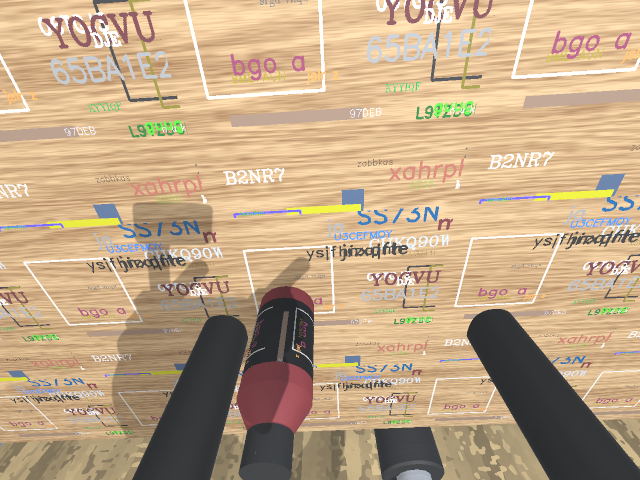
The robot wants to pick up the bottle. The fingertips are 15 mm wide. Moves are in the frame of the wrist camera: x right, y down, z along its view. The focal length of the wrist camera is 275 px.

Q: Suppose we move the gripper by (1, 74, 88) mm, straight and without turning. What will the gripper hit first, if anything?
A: The bottle

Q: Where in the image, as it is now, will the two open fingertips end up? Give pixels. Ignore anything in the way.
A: (285, 402) and (391, 400)

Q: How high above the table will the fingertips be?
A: 93 mm
